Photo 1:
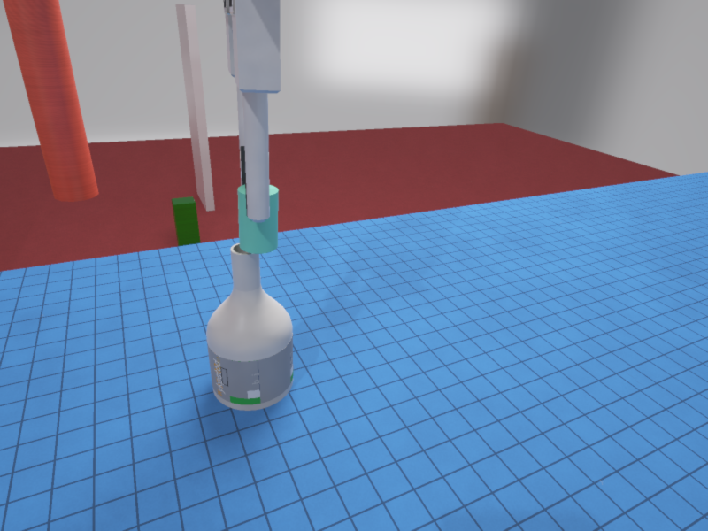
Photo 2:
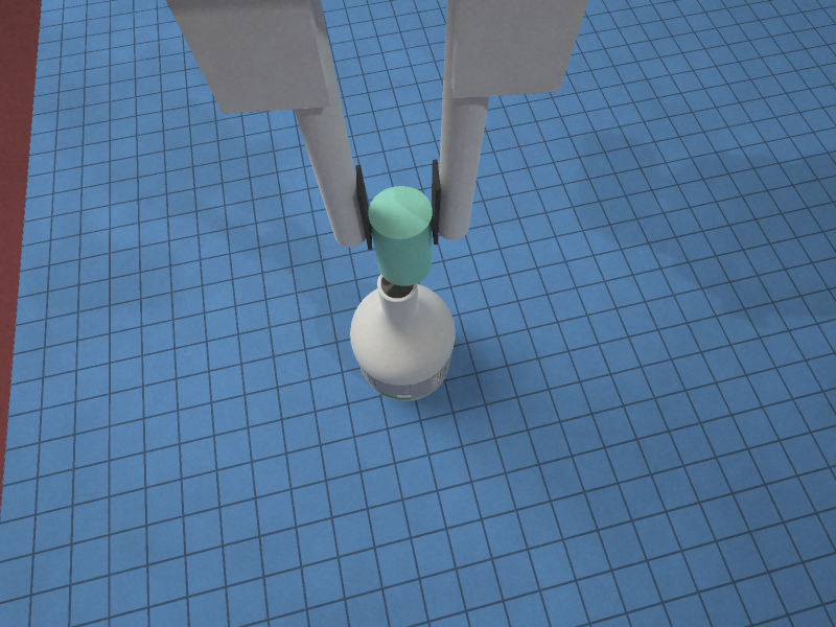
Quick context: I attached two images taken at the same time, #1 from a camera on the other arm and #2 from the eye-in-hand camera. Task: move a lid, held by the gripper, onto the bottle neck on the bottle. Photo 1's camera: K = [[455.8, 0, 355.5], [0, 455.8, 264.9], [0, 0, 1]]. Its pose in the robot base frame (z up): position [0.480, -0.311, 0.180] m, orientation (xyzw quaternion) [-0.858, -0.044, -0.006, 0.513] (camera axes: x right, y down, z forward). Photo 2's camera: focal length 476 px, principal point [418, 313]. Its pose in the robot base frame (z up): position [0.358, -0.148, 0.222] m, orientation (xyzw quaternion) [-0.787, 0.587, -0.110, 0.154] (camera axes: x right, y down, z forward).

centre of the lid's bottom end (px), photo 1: [258, 246]
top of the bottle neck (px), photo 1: [244, 248]
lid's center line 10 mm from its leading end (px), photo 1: [258, 226]
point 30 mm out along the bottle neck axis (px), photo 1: [240, 187]
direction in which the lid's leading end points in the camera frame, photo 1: [-0.09, 0.89, 0.45]
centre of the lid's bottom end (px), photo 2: [405, 262]
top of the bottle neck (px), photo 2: [397, 283]
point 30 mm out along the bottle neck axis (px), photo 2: [392, 234]
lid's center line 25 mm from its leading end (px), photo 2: [400, 217]
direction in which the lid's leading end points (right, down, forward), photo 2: [0.02, 0.41, 0.91]
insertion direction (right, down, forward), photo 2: [0.01, 0.37, 0.93]
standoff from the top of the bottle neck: 2 mm
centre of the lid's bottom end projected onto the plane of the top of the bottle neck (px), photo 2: [405, 265]
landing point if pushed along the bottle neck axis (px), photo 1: [258, 249]

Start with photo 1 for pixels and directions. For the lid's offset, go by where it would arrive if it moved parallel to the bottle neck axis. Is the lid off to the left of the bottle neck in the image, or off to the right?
It's off to the right.

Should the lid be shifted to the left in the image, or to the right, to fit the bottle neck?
It should be shifted to the left.

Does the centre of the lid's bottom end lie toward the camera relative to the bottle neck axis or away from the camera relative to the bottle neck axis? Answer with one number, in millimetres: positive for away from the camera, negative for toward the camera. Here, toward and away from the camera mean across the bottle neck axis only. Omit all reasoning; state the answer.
-3

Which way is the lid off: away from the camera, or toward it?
toward

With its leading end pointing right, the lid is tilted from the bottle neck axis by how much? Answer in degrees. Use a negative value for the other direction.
-2

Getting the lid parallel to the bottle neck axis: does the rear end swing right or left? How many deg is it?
left, 2°
